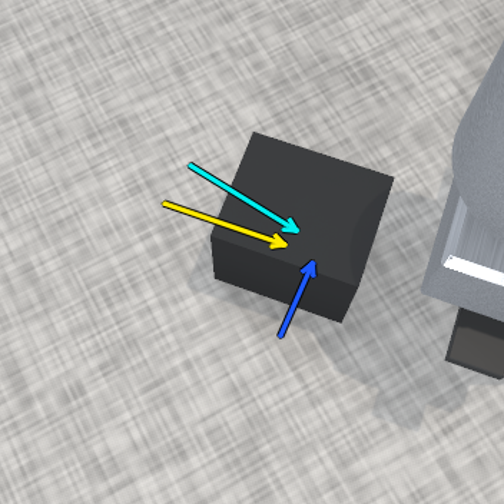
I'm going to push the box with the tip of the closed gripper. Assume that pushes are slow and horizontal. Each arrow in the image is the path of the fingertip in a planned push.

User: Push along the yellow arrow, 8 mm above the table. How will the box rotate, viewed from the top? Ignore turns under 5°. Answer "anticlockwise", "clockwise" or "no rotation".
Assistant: no rotation

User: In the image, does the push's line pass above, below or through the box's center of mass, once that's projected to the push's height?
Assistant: Through it

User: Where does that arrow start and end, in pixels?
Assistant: From (164, 203) to (284, 244)
